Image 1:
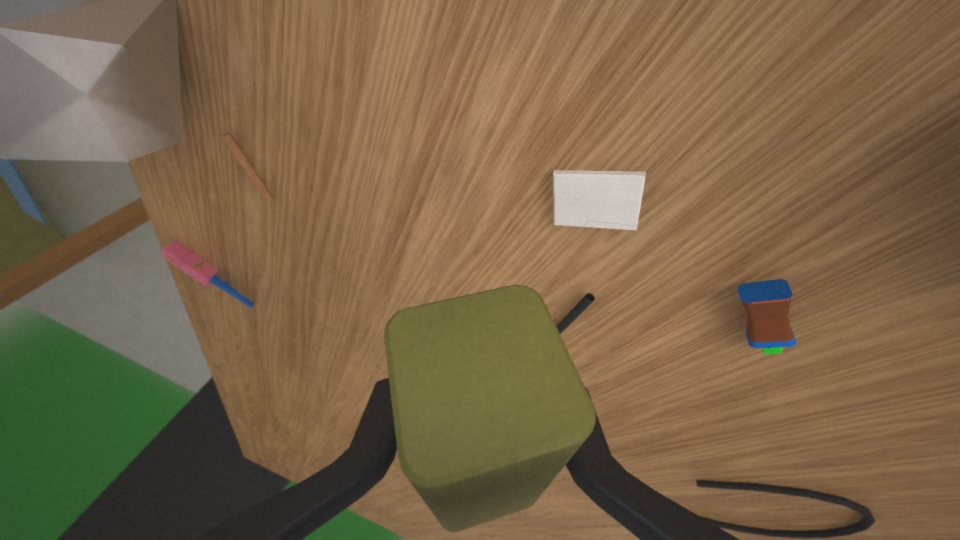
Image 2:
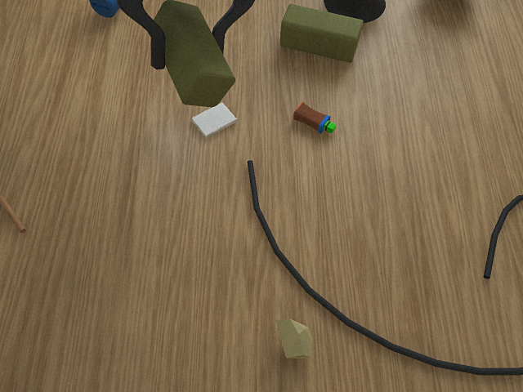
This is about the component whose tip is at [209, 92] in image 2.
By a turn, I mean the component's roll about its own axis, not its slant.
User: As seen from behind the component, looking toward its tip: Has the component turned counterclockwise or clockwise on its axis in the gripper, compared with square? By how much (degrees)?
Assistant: counterclockwise, 17°
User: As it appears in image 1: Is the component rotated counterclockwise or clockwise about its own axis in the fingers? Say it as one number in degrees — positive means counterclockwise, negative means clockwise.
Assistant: 17
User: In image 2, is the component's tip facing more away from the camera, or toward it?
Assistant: toward
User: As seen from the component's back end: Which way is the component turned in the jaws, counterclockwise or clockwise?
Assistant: counterclockwise
